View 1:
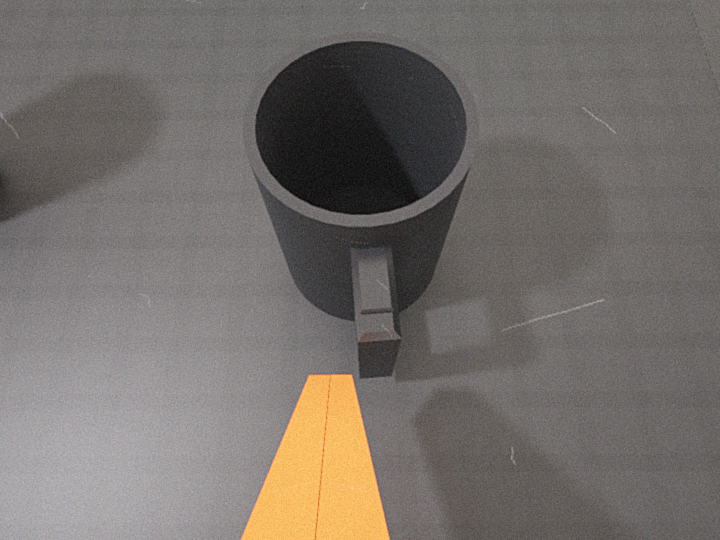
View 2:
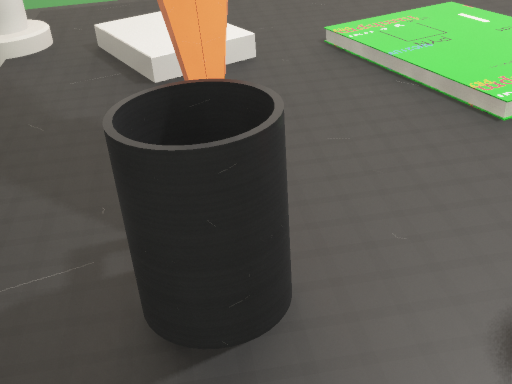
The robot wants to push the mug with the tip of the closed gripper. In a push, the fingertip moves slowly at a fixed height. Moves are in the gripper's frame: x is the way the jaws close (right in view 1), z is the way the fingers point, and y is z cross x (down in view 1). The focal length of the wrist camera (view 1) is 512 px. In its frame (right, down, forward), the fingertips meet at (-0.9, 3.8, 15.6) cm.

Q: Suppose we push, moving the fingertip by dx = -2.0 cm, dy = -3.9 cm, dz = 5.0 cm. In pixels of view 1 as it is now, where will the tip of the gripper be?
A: (279, 209)

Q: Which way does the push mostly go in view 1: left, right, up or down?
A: up

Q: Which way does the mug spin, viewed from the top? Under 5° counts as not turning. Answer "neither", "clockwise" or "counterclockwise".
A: clockwise
